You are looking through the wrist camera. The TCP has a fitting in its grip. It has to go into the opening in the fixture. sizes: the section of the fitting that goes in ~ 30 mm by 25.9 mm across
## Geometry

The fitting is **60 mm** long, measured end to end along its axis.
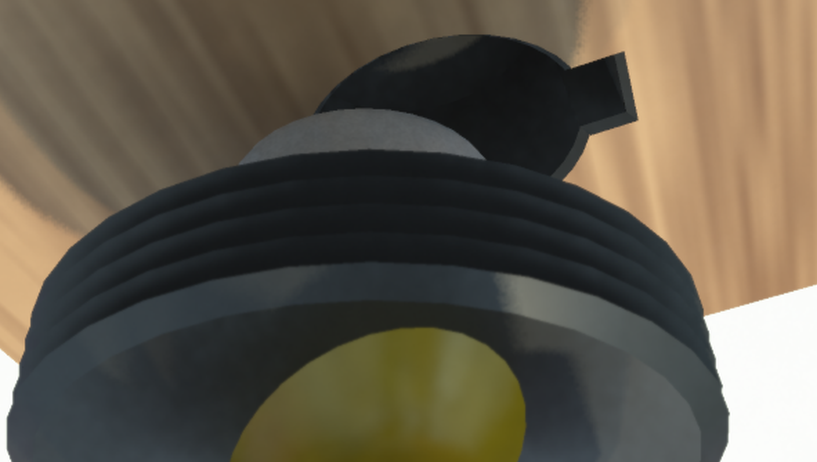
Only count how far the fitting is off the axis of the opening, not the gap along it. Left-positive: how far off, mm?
9.0 mm

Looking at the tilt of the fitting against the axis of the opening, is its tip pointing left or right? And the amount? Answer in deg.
7 degrees right

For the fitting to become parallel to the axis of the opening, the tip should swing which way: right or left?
Left

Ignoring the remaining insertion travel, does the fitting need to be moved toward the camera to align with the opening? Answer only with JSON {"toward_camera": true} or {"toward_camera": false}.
{"toward_camera": false}

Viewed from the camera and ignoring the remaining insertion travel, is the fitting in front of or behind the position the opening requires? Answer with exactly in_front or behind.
in_front

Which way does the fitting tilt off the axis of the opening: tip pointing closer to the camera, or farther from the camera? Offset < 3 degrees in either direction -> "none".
none

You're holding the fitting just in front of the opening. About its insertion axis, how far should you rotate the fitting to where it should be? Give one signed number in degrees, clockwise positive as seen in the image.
-28°

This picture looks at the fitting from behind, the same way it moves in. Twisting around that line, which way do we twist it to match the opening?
Counterclockwise.

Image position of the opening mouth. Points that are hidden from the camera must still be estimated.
(447, 145)

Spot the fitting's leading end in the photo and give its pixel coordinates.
(363, 196)

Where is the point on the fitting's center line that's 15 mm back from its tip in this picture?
(364, 334)

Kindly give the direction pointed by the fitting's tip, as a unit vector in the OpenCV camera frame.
[0.00, -0.75, 0.66]

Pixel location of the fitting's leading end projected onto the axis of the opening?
(459, 192)

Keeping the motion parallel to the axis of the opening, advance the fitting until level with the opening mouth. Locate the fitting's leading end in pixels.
(355, 149)

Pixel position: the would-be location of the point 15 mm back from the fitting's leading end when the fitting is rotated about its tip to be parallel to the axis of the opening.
(385, 329)
